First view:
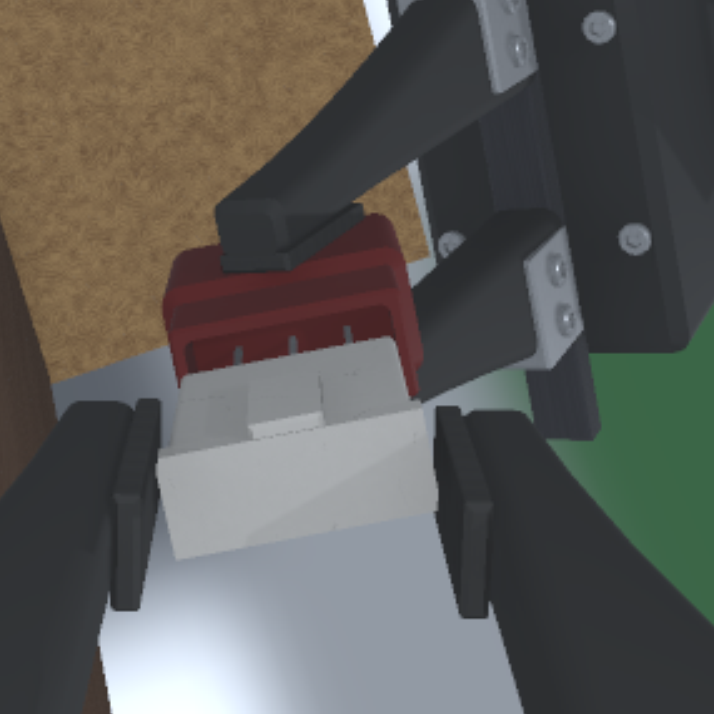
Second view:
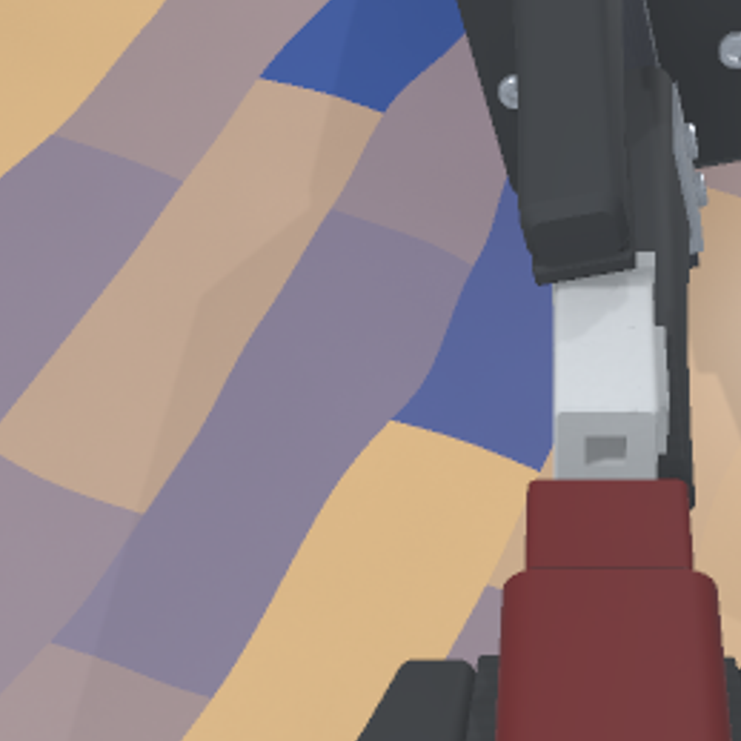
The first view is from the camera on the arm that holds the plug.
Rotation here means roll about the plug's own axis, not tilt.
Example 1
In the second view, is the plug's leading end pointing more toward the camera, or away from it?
toward

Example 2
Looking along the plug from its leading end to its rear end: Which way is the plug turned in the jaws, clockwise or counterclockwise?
clockwise

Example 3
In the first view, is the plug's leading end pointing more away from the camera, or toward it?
away
